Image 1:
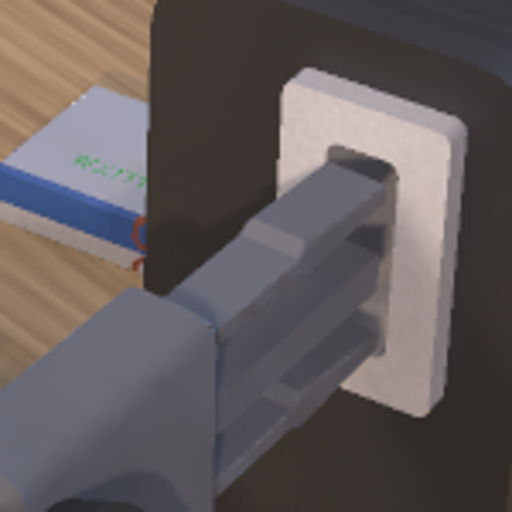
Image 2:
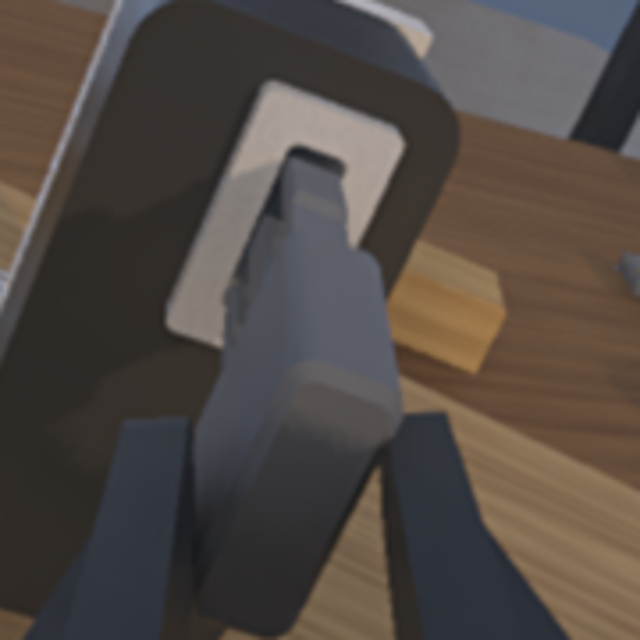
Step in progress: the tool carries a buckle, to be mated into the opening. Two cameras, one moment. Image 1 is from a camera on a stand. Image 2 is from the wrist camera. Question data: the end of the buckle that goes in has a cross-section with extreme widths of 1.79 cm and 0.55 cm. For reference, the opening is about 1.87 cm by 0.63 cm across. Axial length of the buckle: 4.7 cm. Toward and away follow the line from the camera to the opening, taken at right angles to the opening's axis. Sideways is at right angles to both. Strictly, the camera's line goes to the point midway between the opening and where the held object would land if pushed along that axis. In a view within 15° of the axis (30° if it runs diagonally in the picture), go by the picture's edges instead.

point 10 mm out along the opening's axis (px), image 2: (293, 277)
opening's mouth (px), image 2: (283, 235)
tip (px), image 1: (351, 256)
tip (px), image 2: (282, 237)
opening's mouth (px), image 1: (356, 252)
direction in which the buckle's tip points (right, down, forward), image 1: [0.58, -0.43, 0.69]
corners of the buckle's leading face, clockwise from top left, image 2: (289, 156), (342, 177), (276, 316), (225, 296)
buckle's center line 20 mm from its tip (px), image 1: (202, 388)
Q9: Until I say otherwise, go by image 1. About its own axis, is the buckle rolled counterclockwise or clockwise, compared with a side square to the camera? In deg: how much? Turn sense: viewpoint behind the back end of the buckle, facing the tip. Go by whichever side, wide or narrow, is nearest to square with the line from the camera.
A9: 35° counterclockwise
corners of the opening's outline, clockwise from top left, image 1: (327, 140), (399, 165), (384, 362), (315, 335)
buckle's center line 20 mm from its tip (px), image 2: (285, 330)
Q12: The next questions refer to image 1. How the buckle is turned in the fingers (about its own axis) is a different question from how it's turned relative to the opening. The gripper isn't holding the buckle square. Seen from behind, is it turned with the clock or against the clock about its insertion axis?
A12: It's turned with the clock.
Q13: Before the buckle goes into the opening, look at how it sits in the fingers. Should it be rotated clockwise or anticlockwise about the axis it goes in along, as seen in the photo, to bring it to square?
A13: It should be rotated anticlockwise.
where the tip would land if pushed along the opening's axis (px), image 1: (355, 253)
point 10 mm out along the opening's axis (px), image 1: (292, 316)
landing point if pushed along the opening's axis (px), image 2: (282, 235)
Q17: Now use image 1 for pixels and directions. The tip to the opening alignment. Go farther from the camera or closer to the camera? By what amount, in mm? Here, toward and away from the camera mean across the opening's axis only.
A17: 0.1 mm closer
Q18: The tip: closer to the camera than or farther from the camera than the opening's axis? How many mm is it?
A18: 0.1 mm farther
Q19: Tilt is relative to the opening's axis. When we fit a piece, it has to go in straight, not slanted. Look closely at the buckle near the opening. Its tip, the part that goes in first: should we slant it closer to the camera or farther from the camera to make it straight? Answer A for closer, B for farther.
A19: B
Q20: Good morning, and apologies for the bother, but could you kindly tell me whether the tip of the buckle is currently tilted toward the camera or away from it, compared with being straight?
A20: Toward
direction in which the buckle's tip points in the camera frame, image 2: [-0.01, -0.36, 0.93]
